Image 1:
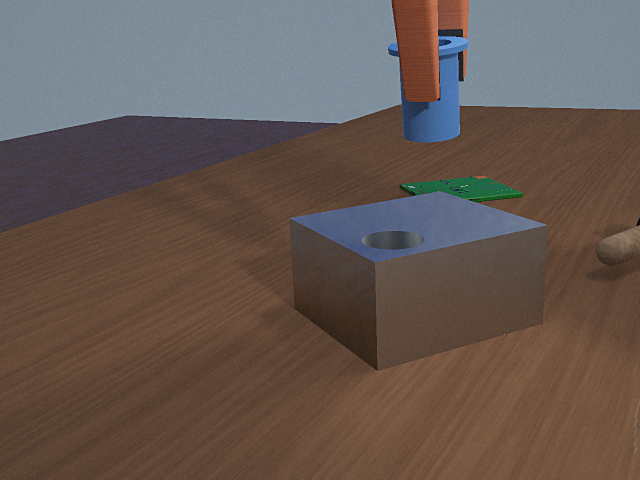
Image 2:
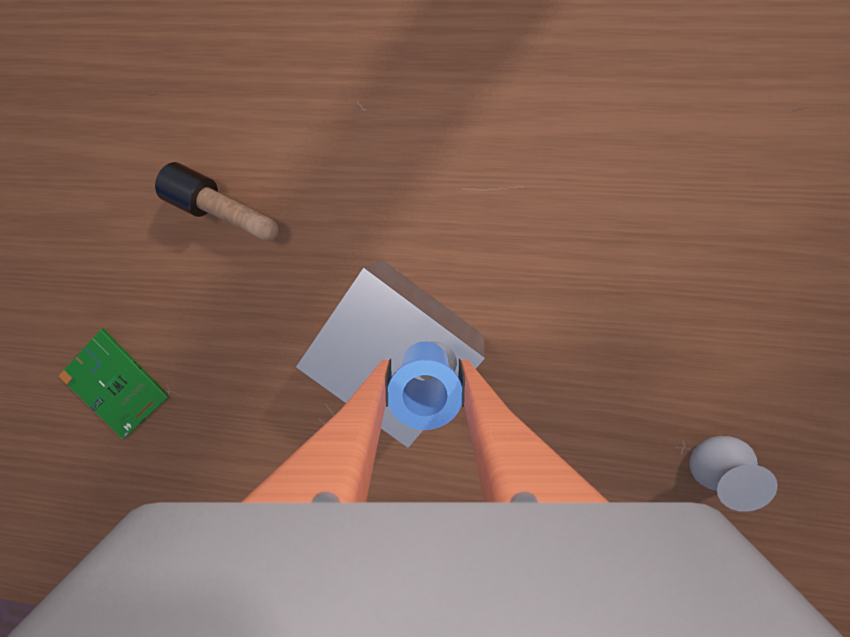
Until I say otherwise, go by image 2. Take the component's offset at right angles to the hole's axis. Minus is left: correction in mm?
4.4 mm
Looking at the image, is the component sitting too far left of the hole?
Yes
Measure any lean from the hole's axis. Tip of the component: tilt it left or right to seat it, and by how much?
Right by 6.9°
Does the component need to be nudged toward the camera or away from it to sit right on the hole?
Away from it
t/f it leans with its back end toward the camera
true
